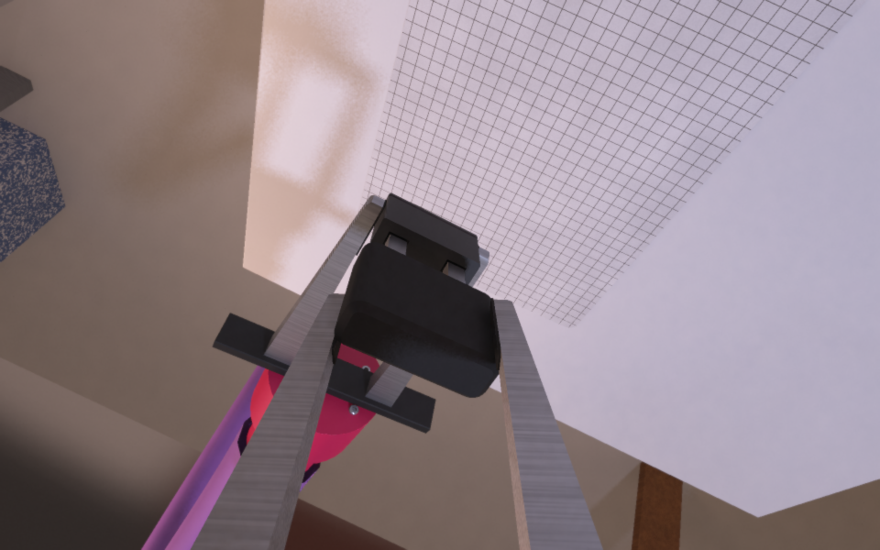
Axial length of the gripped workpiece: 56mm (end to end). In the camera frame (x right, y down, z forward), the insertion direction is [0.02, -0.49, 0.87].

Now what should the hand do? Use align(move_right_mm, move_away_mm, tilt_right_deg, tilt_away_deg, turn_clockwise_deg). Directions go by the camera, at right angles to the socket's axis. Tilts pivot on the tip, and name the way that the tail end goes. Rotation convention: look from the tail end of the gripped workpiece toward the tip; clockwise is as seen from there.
align(-0.1, 0.1, 0, 0, 0)
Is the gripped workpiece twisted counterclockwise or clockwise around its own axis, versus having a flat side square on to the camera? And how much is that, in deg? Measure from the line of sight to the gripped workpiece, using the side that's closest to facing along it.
clockwise, 24°
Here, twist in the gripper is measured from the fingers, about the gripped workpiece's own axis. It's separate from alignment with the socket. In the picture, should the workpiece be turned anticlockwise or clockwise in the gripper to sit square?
anticlockwise
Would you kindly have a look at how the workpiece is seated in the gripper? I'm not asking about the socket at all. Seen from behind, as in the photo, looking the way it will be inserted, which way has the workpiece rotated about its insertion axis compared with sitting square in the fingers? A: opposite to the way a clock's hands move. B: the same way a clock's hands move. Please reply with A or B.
B
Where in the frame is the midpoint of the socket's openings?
(425, 256)
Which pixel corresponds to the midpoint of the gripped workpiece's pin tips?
(425, 256)
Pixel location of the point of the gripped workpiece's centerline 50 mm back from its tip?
(419, 343)
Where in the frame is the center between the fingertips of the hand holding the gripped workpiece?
(420, 302)
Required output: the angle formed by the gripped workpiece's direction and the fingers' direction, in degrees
0°
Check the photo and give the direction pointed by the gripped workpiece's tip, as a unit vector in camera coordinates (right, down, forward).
[0.02, -0.49, 0.87]
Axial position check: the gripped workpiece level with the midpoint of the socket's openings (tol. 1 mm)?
yes
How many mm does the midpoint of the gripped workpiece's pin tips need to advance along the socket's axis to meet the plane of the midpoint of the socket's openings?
0.2 mm
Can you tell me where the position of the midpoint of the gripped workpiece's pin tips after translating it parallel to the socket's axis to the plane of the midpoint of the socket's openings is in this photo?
(425, 255)
